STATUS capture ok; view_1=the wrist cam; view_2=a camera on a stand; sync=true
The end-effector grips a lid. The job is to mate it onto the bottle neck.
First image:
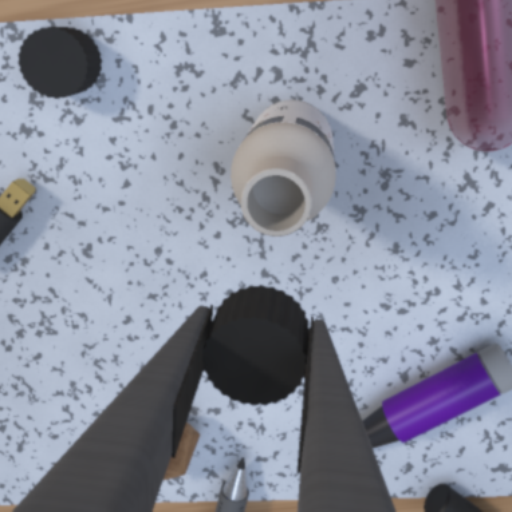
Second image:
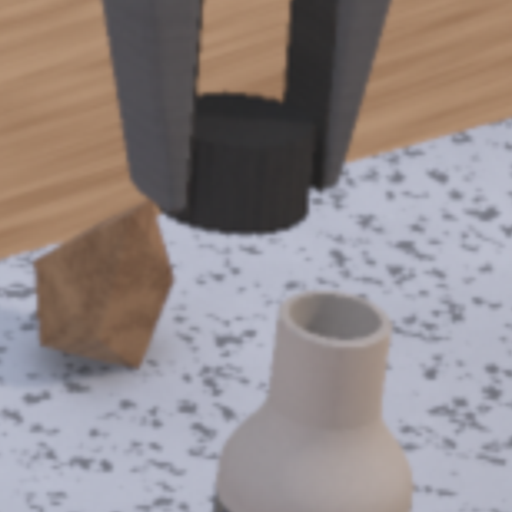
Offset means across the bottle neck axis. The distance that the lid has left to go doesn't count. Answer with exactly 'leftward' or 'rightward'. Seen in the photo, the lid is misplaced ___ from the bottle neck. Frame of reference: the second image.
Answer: leftward
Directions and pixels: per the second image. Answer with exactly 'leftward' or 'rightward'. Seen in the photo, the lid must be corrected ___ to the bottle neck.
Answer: rightward
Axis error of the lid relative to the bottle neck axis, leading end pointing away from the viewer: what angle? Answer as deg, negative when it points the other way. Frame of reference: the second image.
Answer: -5
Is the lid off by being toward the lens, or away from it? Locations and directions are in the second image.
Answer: Away from the lens, 26.5 mm.
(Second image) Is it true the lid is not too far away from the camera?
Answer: No
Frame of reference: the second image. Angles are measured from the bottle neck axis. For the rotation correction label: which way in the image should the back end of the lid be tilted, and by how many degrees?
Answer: Right, 2°
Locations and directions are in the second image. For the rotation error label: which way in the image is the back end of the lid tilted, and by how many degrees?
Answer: Left, 2°
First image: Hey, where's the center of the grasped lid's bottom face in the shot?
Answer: (261, 327)
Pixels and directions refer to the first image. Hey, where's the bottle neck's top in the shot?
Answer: (276, 203)
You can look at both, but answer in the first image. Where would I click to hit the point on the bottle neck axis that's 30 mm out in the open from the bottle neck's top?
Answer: (264, 247)
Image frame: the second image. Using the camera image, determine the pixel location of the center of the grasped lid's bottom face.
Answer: (231, 206)
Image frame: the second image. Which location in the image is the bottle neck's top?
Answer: (335, 316)
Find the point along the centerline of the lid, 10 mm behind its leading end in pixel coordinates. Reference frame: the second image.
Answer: (235, 146)
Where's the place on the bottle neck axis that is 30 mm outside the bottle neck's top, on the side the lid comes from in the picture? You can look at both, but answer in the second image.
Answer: (357, 136)
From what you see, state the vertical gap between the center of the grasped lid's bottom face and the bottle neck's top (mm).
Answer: 2.7 mm
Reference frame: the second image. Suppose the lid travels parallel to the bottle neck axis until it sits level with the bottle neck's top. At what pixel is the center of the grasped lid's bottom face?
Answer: (229, 221)
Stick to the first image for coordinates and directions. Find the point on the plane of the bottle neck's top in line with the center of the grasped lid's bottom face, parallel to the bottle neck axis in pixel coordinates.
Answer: (262, 322)
